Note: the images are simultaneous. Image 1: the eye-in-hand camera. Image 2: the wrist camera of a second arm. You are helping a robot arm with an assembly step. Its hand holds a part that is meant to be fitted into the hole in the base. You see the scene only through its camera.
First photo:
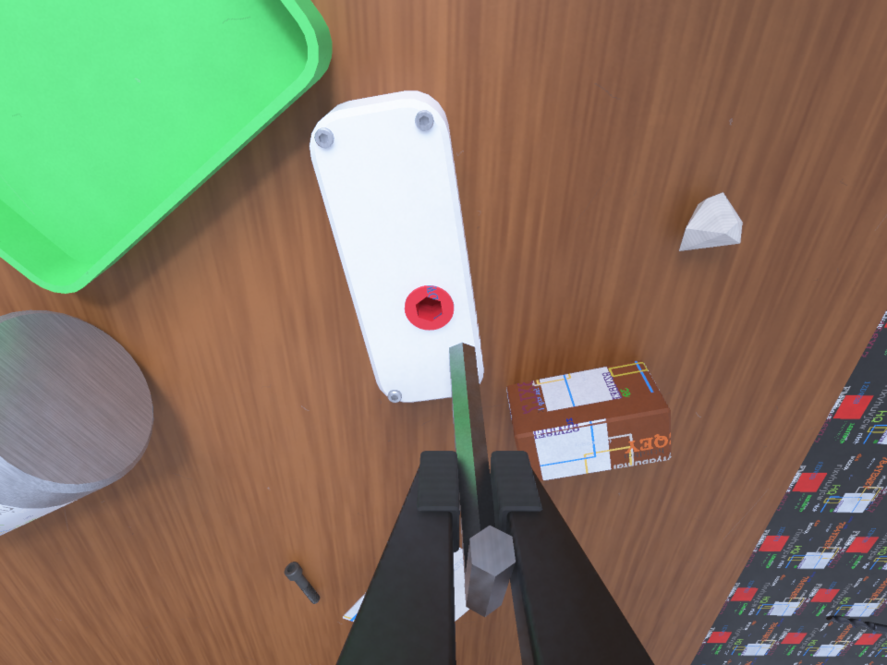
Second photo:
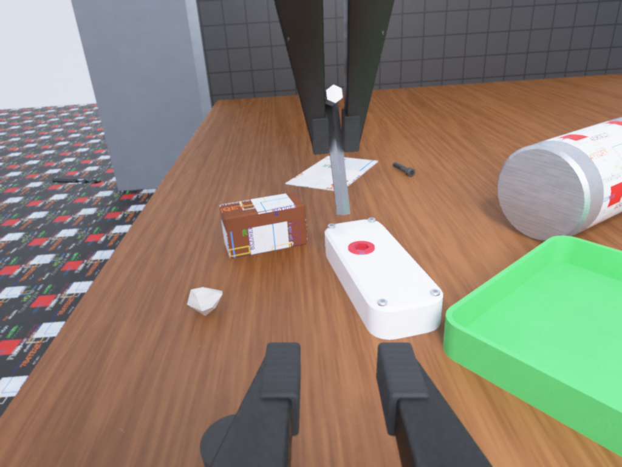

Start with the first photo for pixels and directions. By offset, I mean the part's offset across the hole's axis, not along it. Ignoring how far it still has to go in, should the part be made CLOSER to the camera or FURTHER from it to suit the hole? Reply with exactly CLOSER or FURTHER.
CLOSER

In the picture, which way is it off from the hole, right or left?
right

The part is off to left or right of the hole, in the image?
Right

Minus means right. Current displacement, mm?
-9.4 mm

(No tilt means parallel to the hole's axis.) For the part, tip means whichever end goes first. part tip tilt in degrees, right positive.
-3

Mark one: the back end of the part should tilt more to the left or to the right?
left

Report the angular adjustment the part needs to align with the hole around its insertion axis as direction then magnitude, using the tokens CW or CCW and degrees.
CCW 9

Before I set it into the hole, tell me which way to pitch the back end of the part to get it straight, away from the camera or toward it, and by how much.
Toward the camera by 16°

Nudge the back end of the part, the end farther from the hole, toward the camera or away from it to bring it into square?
Toward the camera

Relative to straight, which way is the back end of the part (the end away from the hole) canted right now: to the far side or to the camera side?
Far side
